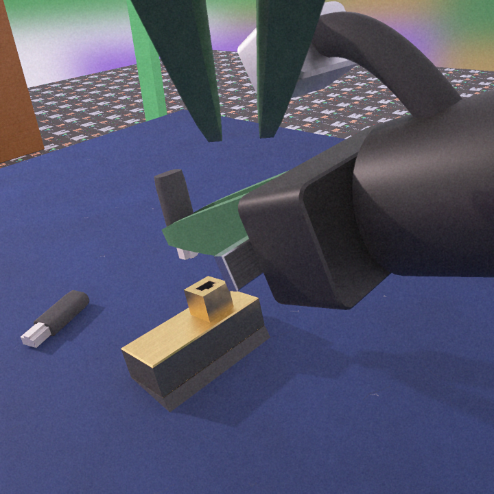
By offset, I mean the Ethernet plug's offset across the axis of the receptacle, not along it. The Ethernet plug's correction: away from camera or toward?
Toward the camera.

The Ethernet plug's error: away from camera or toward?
Away from the camera.

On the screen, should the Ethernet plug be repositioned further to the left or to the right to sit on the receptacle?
It should be repositioned further to the right.
